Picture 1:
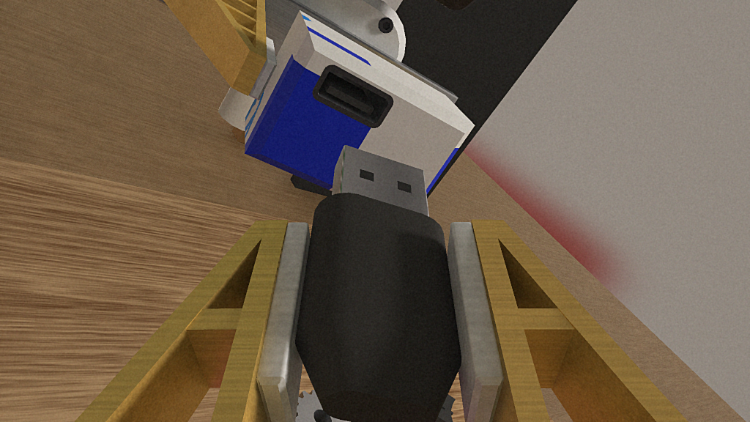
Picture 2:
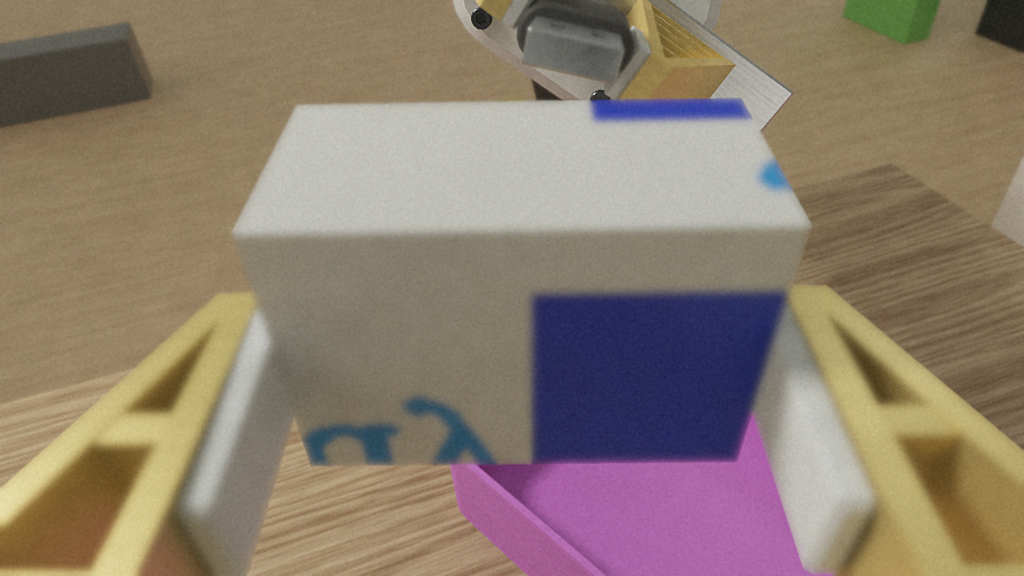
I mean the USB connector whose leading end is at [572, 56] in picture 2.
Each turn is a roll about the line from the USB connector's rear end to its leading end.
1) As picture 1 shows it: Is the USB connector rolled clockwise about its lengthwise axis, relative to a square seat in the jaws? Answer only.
yes

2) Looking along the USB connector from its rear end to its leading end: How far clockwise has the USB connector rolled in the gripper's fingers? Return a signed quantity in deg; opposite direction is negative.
21

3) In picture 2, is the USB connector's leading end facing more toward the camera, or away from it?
toward

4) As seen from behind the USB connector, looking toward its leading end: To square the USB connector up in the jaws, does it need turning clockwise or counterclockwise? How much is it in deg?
counterclockwise, 21°

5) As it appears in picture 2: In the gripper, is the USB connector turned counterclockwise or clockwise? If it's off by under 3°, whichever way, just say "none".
counterclockwise
